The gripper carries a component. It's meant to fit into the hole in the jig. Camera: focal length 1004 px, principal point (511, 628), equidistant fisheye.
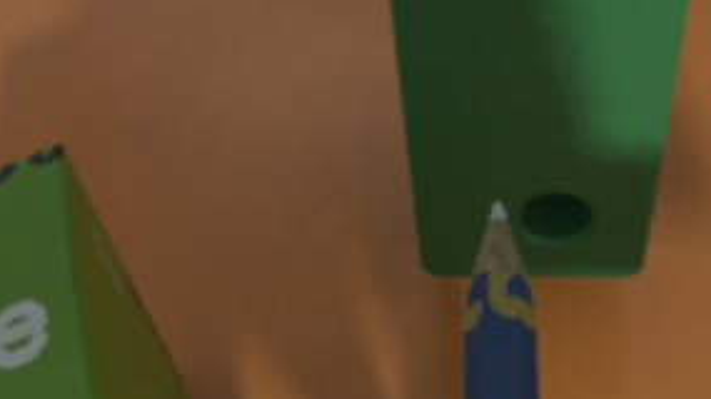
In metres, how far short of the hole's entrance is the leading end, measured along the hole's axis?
0.0092 m
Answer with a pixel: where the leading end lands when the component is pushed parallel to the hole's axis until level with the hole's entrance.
(498, 150)
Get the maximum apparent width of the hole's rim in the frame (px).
71 px
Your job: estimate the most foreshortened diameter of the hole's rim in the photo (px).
46 px
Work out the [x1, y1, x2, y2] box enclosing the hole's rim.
[520, 197, 591, 243]
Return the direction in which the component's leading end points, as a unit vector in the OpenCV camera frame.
[-0.02, -0.97, 0.23]
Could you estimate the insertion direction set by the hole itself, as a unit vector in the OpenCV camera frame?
[0.00, -0.95, 0.31]
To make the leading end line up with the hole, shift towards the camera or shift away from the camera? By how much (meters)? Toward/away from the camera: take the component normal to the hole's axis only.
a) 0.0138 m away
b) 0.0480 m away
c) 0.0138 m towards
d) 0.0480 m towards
a
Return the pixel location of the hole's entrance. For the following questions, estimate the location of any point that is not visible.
(555, 221)
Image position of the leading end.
(497, 203)
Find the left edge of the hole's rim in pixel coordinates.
(519, 221)
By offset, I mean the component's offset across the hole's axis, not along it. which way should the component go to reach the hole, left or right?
right
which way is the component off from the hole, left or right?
left
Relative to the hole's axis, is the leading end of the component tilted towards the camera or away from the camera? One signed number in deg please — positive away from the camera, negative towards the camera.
-4.7
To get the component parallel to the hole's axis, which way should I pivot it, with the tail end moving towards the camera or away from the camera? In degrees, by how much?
Towards, 4.7°
